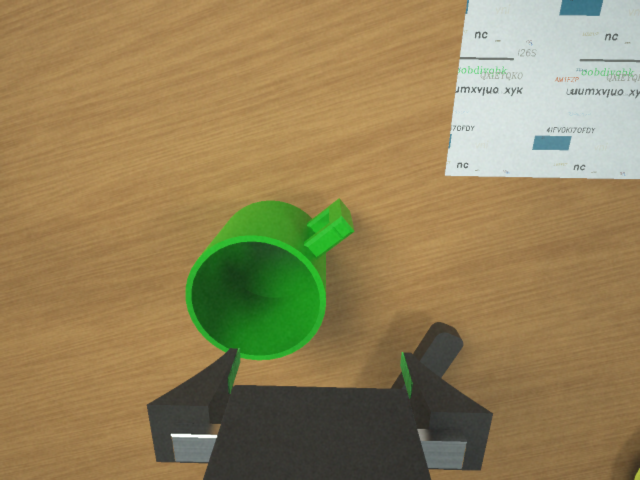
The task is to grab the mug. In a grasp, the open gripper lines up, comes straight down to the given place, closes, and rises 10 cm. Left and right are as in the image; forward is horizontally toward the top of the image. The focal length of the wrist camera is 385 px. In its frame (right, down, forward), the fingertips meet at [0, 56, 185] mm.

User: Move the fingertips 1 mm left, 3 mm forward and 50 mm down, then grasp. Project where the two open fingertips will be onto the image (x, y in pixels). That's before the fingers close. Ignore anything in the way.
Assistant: [256, 298] and [384, 301]

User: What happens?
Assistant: It's held firmly, and lifts cleanly.

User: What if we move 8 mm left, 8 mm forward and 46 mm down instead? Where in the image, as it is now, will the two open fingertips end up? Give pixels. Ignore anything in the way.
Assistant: [242, 294] and [374, 297]

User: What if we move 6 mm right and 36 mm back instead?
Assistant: [256, 414] and [407, 417]
